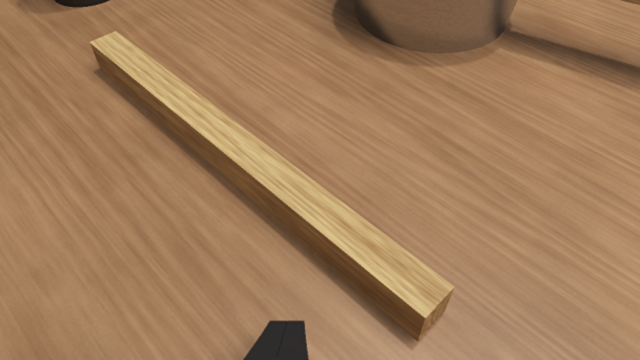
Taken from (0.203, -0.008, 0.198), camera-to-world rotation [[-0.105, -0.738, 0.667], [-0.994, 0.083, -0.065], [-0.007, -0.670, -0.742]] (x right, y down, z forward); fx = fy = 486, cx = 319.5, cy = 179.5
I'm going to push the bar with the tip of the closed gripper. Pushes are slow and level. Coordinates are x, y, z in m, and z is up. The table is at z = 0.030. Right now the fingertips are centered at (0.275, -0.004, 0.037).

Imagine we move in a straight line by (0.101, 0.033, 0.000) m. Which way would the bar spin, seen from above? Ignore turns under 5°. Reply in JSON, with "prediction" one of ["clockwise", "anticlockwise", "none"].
{"prediction": "none"}
